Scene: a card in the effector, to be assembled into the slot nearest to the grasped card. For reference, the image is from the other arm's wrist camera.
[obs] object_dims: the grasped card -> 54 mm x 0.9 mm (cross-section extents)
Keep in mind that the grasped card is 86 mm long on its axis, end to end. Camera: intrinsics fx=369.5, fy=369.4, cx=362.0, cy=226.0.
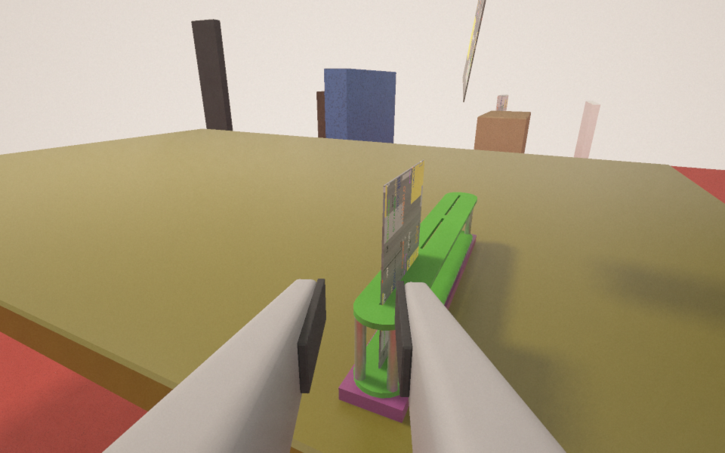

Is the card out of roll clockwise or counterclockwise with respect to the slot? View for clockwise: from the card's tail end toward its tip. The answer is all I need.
counterclockwise
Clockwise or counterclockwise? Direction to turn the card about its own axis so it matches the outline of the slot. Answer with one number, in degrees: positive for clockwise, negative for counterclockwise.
+13
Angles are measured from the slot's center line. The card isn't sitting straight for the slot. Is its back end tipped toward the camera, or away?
Toward
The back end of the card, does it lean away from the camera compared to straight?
No
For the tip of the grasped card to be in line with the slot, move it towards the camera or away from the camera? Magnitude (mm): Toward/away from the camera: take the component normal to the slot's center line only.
Unclear from this view: probably between 0 mm and 12 mm away. I'd look again from closer, or from another side.
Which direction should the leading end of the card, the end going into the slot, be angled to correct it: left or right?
right
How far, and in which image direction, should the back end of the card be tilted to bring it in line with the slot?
6° to the left
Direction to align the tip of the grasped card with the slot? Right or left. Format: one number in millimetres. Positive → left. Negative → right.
-1
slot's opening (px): (453, 204)
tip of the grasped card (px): (463, 88)
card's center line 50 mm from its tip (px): (481, 2)
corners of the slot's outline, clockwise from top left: (458, 195), (460, 195), (446, 215), (444, 214)
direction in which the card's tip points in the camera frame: [-0.04, 0.78, 0.62]
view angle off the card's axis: 73°
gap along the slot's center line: 83 mm
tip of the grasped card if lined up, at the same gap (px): (464, 88)
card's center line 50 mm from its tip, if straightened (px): (471, 3)
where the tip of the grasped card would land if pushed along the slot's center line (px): (451, 206)
